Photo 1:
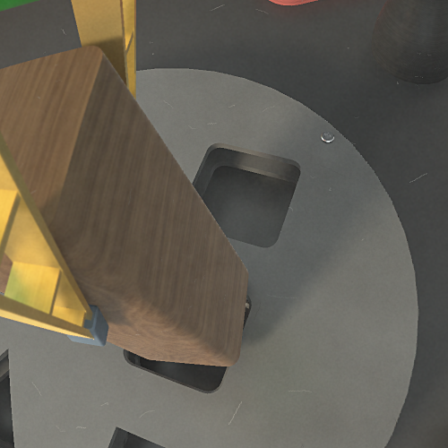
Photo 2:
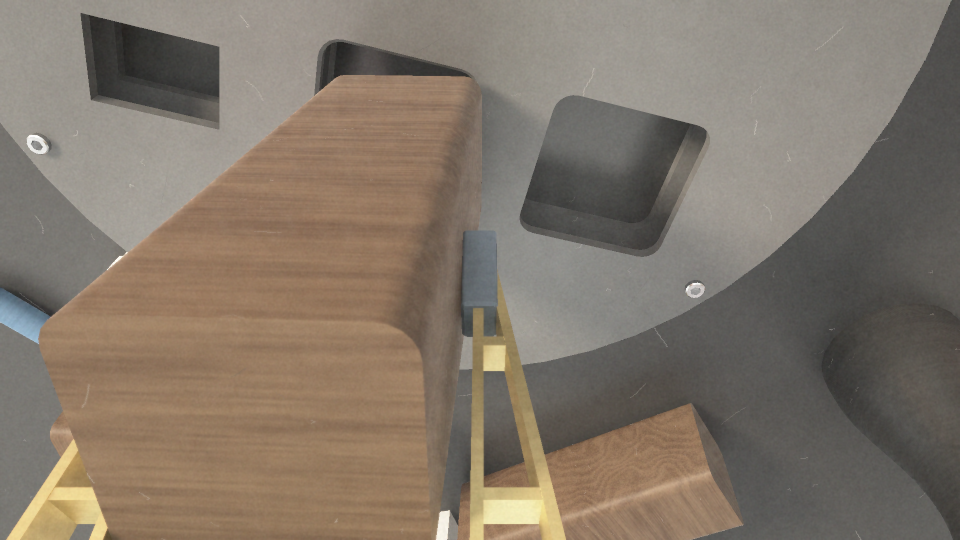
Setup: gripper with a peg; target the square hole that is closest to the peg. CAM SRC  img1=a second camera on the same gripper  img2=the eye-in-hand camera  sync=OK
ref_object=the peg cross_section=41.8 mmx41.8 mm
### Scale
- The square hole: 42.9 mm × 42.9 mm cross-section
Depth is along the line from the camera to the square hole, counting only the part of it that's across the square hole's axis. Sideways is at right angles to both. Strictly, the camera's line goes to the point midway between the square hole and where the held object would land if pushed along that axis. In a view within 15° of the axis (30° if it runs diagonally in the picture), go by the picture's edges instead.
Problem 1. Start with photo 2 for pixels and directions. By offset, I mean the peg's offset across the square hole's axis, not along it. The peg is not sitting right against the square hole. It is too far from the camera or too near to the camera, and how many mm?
Too far from the camera, by 1.3 mm.
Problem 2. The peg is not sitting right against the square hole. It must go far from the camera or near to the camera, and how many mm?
Near to the camera, by 1.3 mm.
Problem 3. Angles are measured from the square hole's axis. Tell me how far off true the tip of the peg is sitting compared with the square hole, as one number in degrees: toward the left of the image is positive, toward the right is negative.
-3°
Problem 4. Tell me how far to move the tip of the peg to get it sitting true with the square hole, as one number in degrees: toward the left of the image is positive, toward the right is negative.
3°
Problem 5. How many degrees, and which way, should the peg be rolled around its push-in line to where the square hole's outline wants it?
14° clockwise.
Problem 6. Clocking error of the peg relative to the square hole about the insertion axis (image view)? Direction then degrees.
CCW 14 deg
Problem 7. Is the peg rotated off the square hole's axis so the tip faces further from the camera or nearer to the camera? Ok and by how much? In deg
7° further
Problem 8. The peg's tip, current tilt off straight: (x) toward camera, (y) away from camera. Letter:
y
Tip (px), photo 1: (194, 312)
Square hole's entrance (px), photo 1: (186, 328)
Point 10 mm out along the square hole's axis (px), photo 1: (181, 322)
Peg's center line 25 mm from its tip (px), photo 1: (171, 293)
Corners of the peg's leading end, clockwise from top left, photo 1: (155, 263), (249, 264), (238, 367), (139, 358)
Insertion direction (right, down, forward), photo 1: [0.17, 0.32, 0.93]
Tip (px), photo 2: (408, 150)
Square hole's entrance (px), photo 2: (390, 130)
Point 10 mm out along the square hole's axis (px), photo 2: (385, 145)
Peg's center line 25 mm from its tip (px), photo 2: (393, 181)
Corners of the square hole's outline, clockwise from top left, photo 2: (323, 38), (480, 77), (448, 209), (310, 177)
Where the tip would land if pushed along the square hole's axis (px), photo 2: (410, 142)
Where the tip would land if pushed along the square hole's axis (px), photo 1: (196, 316)
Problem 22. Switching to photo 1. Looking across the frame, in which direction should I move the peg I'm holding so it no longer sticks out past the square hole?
To the left.
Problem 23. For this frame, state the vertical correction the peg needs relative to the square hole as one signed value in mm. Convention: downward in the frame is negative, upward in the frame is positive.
-5.1 mm
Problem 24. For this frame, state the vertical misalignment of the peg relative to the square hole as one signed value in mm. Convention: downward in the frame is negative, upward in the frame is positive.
+5.1 mm
